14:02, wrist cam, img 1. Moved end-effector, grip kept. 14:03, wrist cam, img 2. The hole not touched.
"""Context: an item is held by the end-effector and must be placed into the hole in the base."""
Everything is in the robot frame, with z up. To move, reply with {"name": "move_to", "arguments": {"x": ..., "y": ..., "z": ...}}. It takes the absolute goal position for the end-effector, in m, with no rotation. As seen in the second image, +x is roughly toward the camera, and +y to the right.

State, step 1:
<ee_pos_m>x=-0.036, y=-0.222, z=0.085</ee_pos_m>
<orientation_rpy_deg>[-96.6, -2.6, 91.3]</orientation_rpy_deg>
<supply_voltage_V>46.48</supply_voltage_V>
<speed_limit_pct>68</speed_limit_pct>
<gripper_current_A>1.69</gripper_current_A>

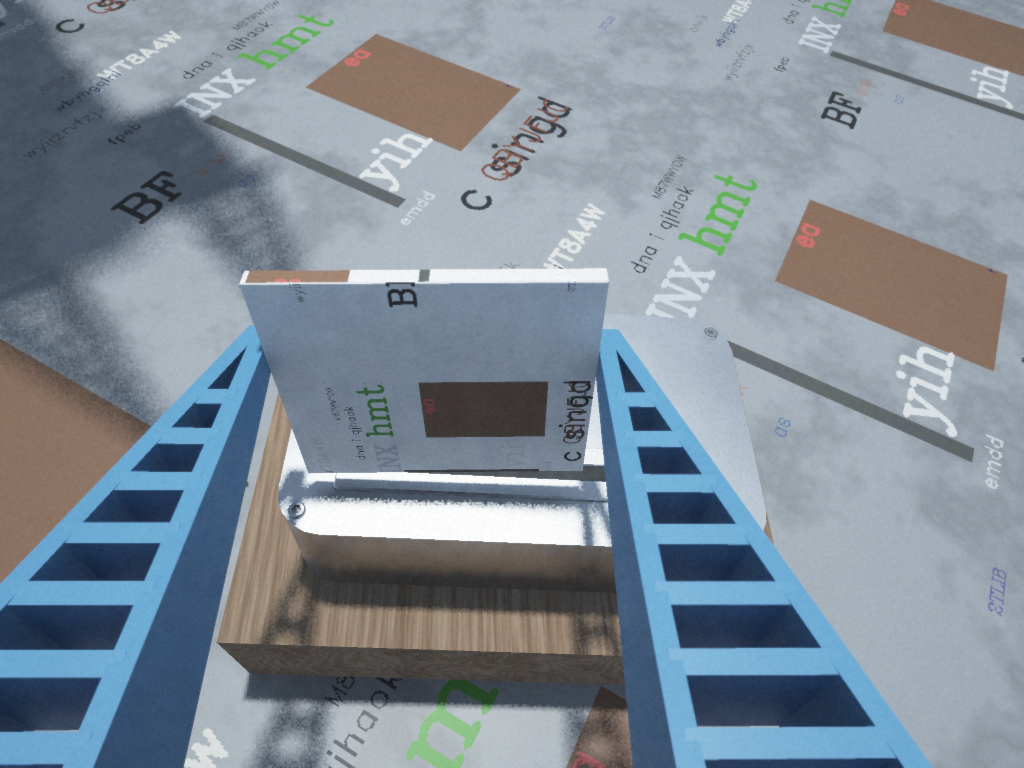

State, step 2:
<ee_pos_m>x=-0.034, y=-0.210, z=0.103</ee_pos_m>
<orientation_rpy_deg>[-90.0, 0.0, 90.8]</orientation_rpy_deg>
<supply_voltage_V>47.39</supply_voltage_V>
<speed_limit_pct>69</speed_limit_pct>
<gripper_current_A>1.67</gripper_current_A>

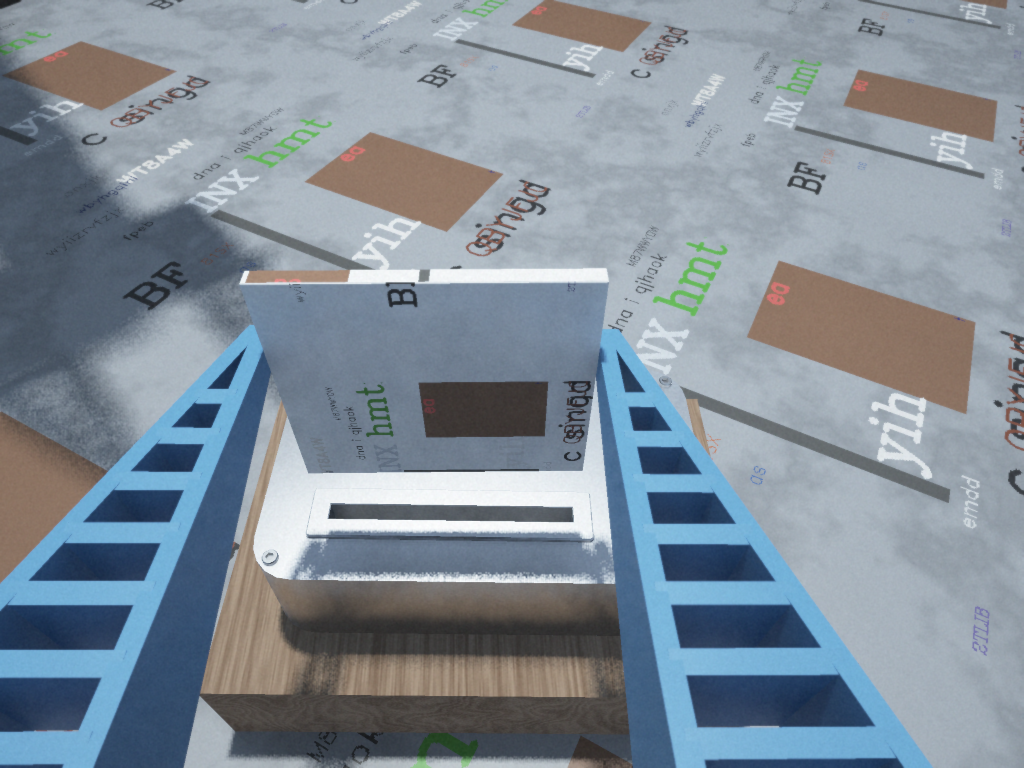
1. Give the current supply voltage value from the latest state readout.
47.39 V

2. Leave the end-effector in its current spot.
{"name": "move_to", "arguments": {"x": -0.034, "y": -0.210, "z": 0.103}}

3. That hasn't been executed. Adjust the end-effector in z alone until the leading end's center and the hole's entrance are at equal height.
{"name": "move_to", "arguments": {"x": -0.034, "y": -0.210, "z": 0.078}}

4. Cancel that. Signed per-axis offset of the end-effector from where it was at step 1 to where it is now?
x=0.002, y=0.012, z=0.018
